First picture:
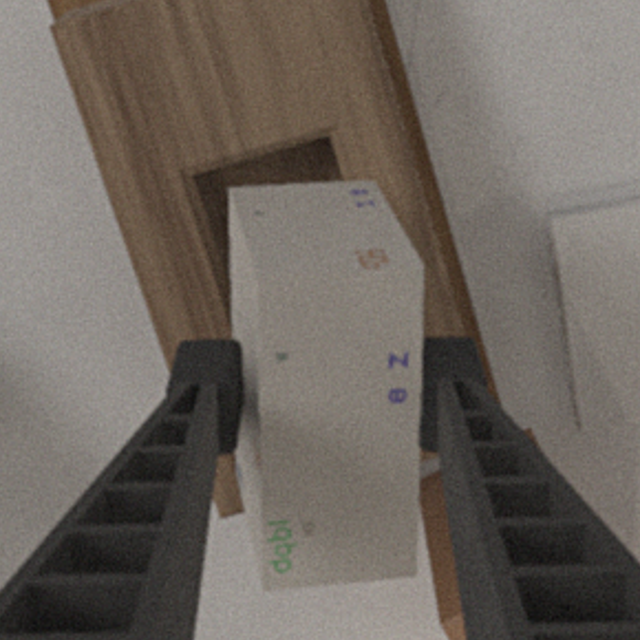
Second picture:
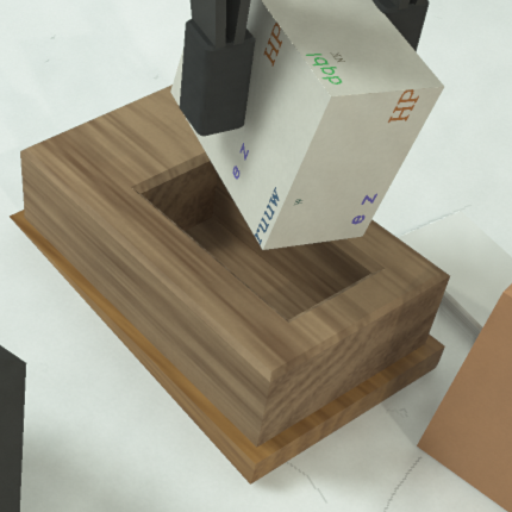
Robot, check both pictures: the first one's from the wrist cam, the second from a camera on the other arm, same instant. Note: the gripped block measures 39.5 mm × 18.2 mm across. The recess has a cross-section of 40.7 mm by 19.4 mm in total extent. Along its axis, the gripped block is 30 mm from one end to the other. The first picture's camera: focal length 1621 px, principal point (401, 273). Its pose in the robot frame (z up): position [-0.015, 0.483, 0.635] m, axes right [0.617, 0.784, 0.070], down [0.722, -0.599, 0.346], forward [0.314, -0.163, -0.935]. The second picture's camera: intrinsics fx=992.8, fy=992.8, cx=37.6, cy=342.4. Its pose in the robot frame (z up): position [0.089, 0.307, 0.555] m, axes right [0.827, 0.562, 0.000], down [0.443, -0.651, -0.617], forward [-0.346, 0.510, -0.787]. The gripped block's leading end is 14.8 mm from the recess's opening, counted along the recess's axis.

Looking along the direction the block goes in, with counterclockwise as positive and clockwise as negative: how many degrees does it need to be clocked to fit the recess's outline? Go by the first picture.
16°

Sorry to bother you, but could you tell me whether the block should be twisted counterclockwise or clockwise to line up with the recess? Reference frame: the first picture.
Counterclockwise

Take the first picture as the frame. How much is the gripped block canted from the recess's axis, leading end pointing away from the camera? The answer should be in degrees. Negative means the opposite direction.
-6

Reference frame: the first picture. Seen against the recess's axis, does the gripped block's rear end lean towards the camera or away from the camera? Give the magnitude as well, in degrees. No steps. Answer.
away, 6°

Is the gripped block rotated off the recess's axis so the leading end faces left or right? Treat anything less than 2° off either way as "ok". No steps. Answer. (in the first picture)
left

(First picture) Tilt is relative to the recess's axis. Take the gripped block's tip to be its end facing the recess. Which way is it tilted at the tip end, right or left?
left
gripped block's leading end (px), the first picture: (303, 329)
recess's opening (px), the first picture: (304, 296)
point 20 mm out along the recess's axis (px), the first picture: (303, 341)
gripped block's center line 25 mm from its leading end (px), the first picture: (334, 415)
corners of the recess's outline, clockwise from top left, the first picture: (191, 177), (330, 136), (412, 409), (280, 447)
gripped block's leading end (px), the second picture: (261, 160)
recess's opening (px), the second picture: (251, 225)
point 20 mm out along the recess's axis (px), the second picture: (265, 135)
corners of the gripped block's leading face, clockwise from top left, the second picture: (170, 91), (260, 84), (362, 236), (262, 250)
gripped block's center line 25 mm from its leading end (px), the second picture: (312, 34)
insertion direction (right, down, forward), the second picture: [0.04, 0.67, 0.74]
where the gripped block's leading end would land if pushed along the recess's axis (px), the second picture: (251, 226)
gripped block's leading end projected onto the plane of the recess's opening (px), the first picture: (304, 296)

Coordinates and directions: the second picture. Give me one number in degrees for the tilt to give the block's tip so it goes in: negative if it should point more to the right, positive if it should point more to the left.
-11°

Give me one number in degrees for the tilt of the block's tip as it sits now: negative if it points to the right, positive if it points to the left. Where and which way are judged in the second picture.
+11°
